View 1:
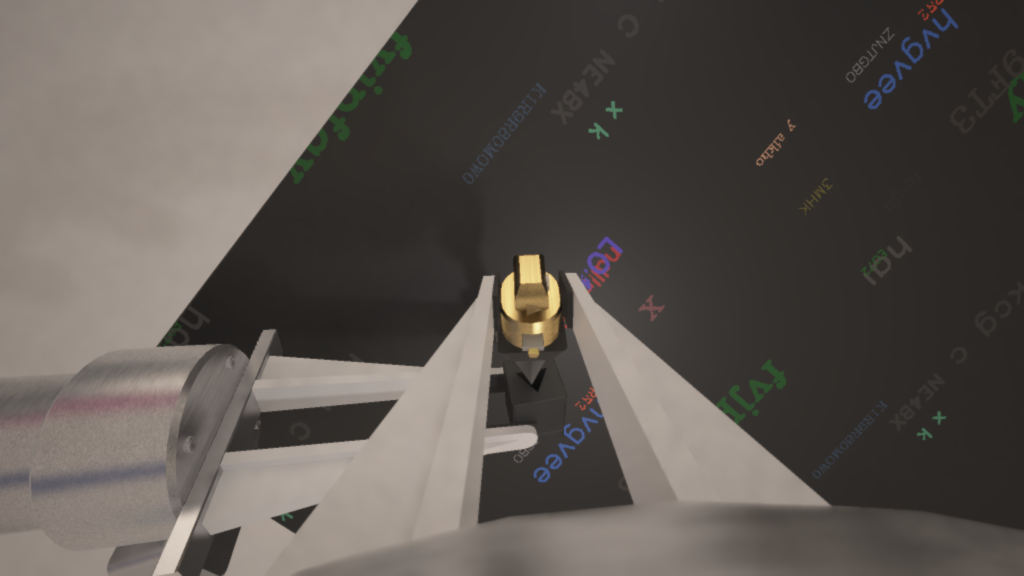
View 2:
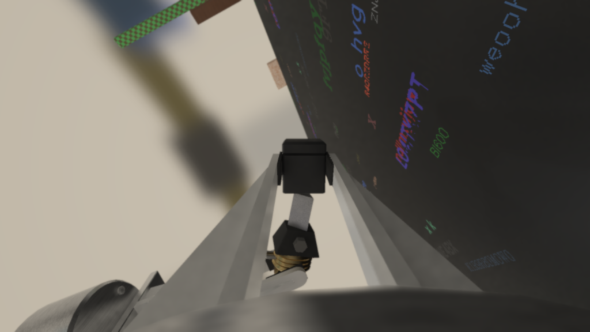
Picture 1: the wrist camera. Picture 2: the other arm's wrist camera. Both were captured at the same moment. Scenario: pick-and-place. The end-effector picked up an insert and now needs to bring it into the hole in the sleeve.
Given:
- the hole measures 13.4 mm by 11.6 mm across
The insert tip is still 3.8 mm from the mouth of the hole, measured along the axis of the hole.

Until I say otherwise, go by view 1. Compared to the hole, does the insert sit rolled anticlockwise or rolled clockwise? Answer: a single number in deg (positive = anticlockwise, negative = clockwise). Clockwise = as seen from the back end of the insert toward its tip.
-10
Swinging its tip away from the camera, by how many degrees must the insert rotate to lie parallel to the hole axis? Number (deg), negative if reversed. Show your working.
Tip at (530, 369)
50 mm back along its center line: (530, 287)
If it were straight, that would be at (529, 267)
The difference has a component of 18.0 px nearer to the camera
At about 1.83 px/mm, that's 18.0 / 1.83 = 9.8 mm
Its back end leans asin(9.8 / 50) = 11° that way, so its tip points further from the camera
So: -11
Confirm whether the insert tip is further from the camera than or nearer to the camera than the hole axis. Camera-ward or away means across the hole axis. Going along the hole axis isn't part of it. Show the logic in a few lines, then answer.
View 1: tip at (530, 369), hole at (533, 377)
View 2: tip at (305, 194), hole at (303, 188)
Let g be the gap along the axis, d the offset away from view 1's camera, and s the offset to the right in view 1
s ≈ -1.1 mm
In view 1 it looks 3.3 mm out along the axis: 0.64 g + 0.77 d = 3.3
In view 2 it looks 3.8 mm out along the axis: 0.96 g - 0.08 d - 0.28 s = 3.8
Solving: g = 3.7 mm, d = 1.2 mm
So: Further
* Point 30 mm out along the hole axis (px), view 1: (533, 323)
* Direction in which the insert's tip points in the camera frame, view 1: [0.04, 0.66, 0.75]
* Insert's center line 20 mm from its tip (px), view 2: (299, 225)
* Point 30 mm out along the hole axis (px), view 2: (302, 233)
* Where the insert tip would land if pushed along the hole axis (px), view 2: (305, 188)
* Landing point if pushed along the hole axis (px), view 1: (530, 375)
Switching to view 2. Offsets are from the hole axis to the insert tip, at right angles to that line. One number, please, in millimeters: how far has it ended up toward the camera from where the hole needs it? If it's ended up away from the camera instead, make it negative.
+0.7 mm
